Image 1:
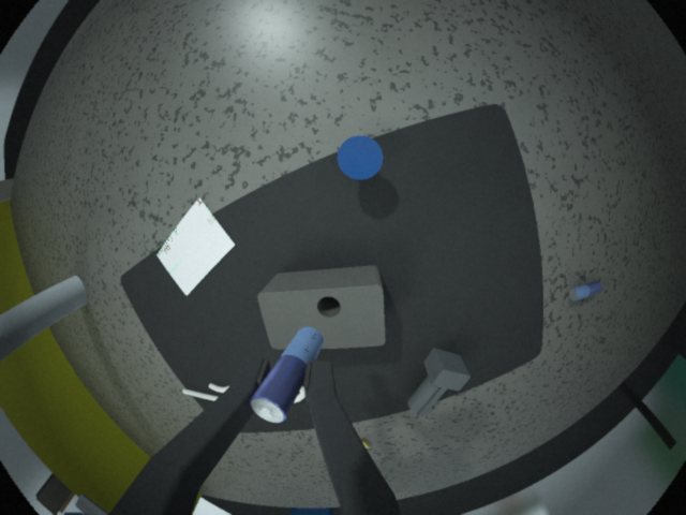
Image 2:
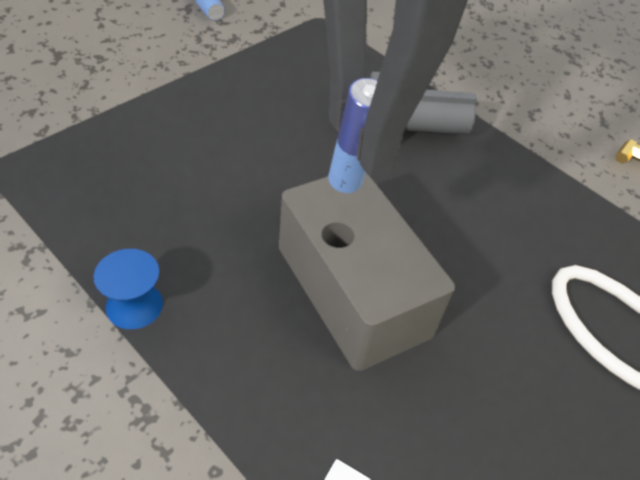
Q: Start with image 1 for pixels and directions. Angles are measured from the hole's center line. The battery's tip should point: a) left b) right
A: a
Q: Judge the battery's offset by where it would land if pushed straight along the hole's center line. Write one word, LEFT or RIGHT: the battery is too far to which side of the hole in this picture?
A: LEFT
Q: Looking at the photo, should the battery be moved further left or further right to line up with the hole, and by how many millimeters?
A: Further right, 5.1 mm
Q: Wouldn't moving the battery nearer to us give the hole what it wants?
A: No
